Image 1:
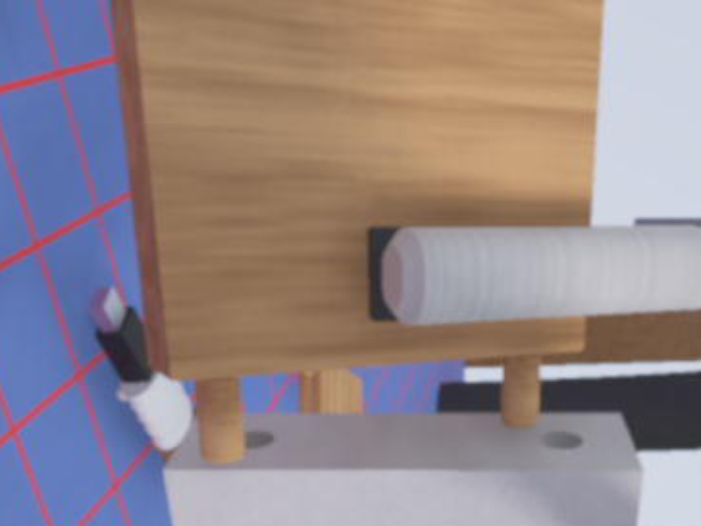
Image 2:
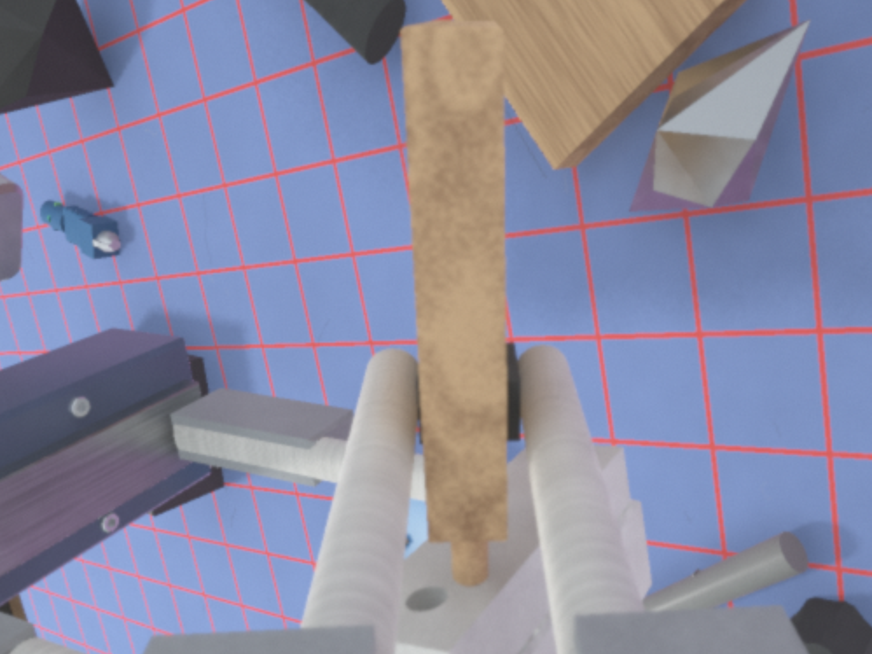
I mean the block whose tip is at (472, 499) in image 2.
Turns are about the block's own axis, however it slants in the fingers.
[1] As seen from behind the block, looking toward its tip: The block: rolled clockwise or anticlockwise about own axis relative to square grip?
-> Clockwise

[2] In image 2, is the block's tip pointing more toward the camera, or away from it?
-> Away
